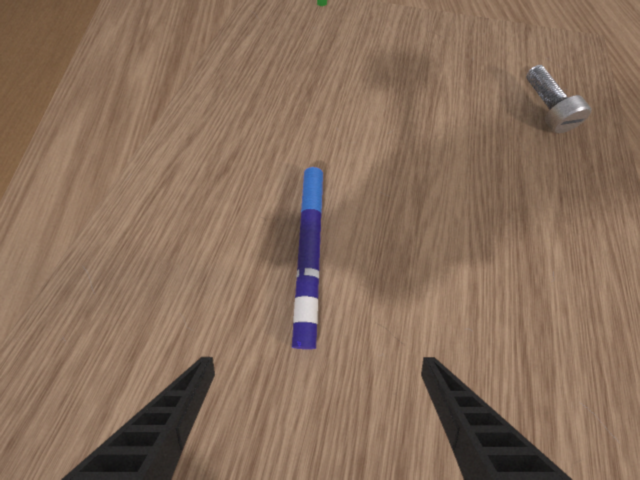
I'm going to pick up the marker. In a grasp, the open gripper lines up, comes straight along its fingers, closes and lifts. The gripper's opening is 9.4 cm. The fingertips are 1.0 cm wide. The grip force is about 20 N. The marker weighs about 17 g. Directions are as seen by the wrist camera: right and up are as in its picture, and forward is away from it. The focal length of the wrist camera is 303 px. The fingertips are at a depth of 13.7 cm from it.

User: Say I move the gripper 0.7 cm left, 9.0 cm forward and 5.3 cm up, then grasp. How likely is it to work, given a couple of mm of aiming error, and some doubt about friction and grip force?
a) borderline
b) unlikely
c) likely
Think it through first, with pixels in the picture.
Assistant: Open fingertips: (246, 244) and (372, 245)
Their height above the table: 0.8 cm
Way in: clear.
The fingers overlap it by 1.6 cm from their tips.
Width at the pads: 1.5 cm
Once gripped, the pads press on it head-on.
Weight: about 17 g
Center of mass: (309, 248)
The pads can hold that.
Answer: c

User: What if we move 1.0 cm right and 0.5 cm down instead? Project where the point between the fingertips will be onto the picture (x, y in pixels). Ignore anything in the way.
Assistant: (341, 376)

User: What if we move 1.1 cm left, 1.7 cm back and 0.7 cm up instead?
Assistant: (288, 364)

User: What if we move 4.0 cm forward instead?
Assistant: (318, 337)
